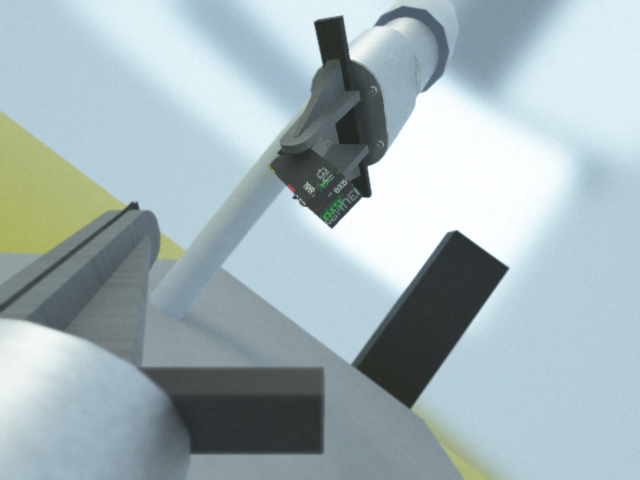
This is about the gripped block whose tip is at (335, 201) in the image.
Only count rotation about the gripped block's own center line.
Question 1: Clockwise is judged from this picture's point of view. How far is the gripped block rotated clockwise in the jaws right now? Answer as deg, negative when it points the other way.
-25.4
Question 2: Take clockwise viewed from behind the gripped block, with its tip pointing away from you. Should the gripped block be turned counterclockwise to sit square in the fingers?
yes
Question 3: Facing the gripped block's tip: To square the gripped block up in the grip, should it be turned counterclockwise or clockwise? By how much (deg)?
25.4° clockwise
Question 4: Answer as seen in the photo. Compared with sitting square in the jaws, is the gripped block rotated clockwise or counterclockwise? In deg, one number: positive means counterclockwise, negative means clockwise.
25.4
